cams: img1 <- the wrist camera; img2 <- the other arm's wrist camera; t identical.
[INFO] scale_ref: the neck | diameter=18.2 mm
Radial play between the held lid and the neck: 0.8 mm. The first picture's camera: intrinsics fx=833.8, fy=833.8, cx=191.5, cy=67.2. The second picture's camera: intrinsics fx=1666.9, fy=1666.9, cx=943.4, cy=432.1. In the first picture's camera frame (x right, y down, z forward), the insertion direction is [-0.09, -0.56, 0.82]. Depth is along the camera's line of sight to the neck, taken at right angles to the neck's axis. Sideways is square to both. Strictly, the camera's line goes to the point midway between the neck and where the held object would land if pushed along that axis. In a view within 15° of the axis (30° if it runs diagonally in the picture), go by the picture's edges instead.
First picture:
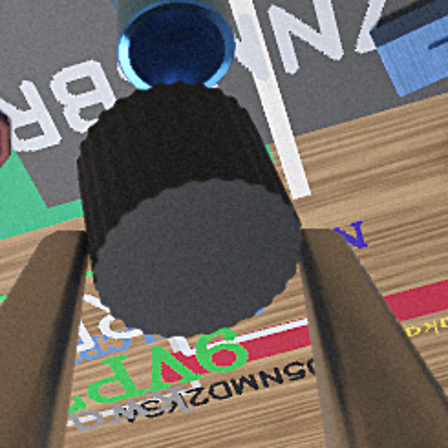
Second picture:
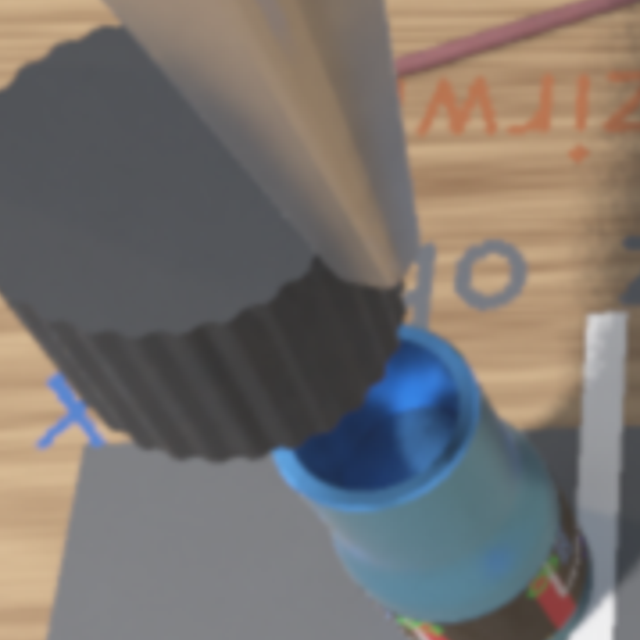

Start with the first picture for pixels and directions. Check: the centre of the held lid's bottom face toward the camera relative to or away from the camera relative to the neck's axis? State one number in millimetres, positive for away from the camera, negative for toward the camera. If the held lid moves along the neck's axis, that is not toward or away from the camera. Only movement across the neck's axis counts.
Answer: 2.5
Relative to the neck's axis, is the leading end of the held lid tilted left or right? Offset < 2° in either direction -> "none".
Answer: left
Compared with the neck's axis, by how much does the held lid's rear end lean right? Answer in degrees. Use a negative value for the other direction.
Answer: 7
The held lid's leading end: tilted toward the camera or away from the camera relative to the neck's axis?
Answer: away
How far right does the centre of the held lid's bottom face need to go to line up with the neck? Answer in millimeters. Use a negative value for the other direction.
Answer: 2.8
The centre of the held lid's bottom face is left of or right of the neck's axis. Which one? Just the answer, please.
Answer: left
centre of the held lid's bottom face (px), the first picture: (169, 158)
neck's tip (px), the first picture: (176, 52)
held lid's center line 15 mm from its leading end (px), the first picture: (193, 236)
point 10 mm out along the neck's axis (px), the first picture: (181, 90)
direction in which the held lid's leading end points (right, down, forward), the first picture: [-0.21, -0.52, 0.83]
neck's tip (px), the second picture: (373, 412)
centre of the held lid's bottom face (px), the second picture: (236, 313)
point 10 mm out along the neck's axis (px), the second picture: (335, 360)
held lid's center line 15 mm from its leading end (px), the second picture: (179, 204)
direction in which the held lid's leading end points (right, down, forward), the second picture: [-0.13, 0.41, 0.90]
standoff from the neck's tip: 21.5 mm
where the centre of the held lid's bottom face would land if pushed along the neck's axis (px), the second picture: (332, 433)
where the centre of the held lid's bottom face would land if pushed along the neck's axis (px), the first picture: (160, 67)
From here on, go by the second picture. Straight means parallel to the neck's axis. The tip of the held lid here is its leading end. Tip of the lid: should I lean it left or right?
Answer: Right.
